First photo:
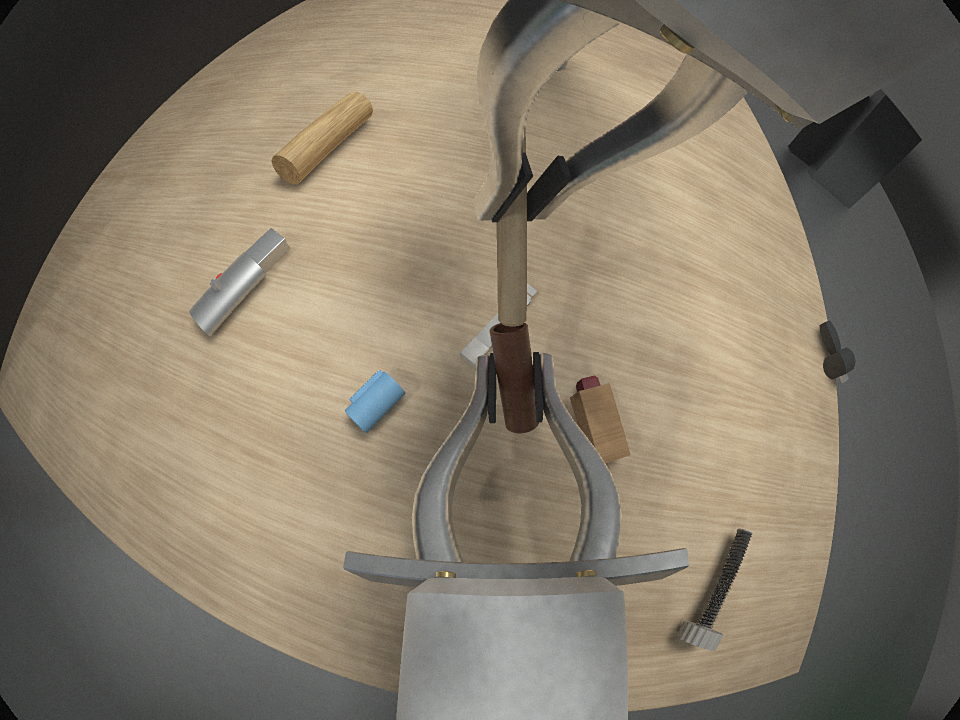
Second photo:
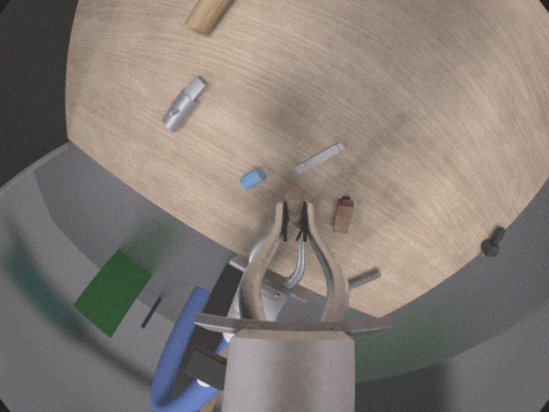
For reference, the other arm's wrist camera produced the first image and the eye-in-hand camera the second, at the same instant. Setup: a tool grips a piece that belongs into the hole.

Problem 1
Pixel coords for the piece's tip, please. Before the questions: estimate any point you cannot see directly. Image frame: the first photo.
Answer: [512, 322]

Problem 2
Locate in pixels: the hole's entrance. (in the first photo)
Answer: [508, 327]

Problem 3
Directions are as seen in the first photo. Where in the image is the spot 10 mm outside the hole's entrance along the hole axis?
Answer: [504, 301]

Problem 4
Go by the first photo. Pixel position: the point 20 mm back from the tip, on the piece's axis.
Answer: [512, 269]

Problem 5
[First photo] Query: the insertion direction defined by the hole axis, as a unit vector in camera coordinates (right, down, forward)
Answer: [0.17, 0.90, 0.40]

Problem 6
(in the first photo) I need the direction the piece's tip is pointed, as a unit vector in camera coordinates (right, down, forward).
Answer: [0.03, 0.91, 0.41]

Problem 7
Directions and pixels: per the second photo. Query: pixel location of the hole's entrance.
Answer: [295, 213]

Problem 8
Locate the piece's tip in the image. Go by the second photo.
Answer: [295, 216]

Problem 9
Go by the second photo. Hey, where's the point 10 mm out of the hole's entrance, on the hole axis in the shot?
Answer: [293, 210]

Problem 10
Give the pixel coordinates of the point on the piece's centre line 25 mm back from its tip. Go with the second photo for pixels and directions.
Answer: [295, 211]

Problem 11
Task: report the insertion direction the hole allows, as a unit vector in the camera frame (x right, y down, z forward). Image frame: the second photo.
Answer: [0.22, 0.26, 0.94]

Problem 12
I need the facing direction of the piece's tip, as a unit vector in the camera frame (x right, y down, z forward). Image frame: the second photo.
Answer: [0.09, 0.21, 0.97]

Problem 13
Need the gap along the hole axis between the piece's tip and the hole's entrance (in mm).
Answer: 2.6 mm

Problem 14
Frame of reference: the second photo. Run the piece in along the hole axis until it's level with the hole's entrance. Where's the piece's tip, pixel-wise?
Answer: [295, 217]

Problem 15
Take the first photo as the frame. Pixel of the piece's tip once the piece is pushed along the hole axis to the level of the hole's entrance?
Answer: [513, 329]

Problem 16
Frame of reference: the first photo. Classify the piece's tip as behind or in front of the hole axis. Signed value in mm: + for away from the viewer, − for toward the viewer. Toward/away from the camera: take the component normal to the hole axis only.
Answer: -3.5

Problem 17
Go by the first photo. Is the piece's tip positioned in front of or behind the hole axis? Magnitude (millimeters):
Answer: in front, 3.5 mm

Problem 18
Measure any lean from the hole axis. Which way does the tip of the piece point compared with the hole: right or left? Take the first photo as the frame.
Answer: Left

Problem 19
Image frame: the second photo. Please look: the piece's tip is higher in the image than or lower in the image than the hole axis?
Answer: lower

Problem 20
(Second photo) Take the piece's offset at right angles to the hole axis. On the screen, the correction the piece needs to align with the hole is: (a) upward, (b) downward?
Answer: (a) upward
